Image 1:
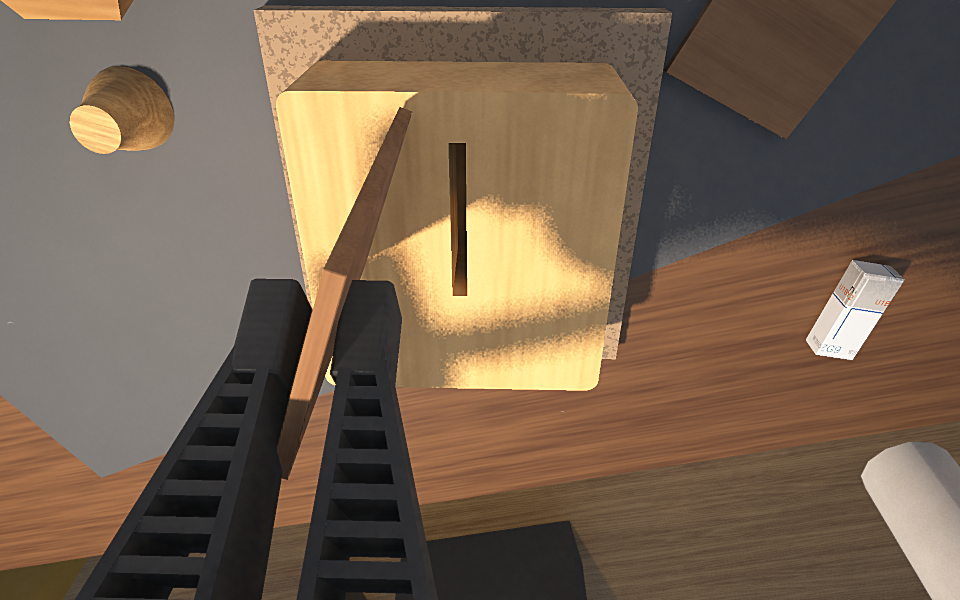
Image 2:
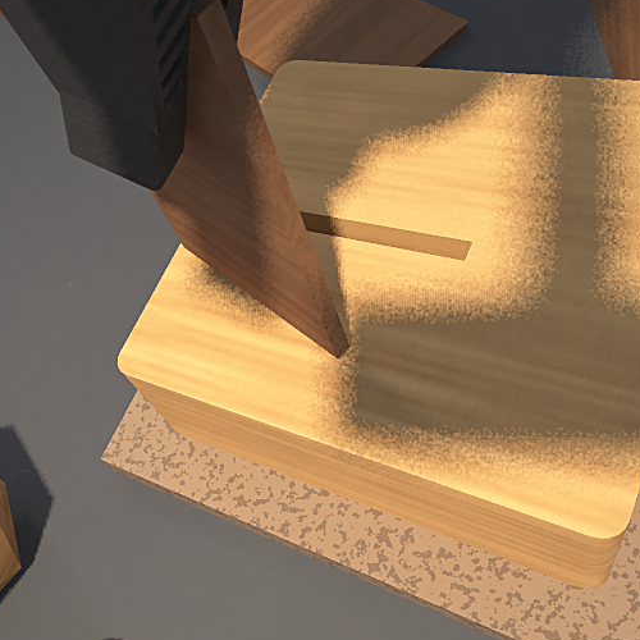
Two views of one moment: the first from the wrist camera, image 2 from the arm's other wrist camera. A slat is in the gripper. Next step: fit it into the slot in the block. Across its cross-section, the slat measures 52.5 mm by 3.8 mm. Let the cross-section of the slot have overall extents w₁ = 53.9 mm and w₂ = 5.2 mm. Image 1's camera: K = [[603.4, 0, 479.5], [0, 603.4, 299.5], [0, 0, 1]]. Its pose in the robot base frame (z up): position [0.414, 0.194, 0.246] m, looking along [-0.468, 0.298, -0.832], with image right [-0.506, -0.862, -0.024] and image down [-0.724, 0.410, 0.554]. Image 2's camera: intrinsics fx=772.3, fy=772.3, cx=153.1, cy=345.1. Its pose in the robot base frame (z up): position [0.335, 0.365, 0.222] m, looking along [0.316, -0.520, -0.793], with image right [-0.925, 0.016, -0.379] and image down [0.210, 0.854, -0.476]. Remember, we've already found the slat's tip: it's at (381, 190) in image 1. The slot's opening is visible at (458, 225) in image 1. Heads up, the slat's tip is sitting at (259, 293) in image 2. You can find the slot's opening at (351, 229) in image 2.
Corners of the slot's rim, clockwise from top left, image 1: (448, 142), (465, 143), (467, 296), (452, 295)
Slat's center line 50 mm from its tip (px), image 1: (347, 275)
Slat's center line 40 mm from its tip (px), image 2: (203, 182)
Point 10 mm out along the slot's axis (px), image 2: (343, 203)
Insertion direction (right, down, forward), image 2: [0.38, 0.48, 0.79]
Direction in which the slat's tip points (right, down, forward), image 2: [0.38, 0.48, 0.79]
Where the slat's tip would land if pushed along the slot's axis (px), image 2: (262, 298)
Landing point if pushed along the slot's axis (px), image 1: (383, 186)
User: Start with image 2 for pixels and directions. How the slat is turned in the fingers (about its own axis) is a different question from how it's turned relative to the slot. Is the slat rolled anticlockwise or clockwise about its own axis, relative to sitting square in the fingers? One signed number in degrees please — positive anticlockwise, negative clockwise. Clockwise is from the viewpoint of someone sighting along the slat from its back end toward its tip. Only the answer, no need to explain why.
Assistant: -20
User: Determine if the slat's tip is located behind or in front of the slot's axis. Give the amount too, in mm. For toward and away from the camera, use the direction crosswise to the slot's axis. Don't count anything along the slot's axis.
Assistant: In front, 9.1 mm
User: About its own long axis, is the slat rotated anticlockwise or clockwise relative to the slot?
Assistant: Clockwise
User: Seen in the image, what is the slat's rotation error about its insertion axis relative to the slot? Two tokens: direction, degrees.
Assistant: clockwise 20
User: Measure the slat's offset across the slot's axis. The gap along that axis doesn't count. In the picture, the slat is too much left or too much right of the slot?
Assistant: Too much left
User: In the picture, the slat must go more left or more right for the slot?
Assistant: More right
